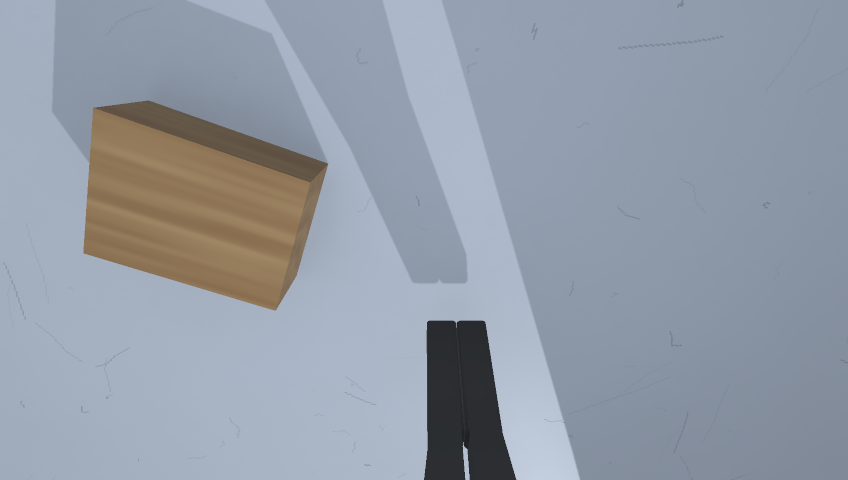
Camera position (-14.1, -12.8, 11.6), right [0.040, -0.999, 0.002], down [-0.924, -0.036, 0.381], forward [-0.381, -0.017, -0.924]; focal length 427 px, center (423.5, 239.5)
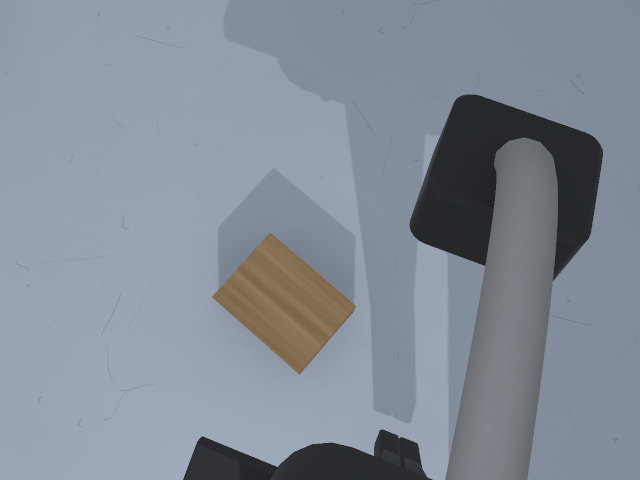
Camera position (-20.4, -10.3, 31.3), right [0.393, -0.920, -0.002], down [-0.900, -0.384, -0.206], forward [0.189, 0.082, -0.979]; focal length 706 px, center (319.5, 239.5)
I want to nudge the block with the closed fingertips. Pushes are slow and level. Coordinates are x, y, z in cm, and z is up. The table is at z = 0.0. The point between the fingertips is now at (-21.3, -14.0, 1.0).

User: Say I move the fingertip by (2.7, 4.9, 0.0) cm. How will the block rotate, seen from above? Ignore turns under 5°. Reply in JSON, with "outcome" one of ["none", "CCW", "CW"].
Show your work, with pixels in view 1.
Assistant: The push goes from (455, 329) to (279, 238).
In view 1, it goes mostly left.
The center of mass is at (212, 206).
The push's line passes through the center of mass.
Pushing left, through the center of mass, slides it with almost no turn.
Answer: {"outcome": "none"}
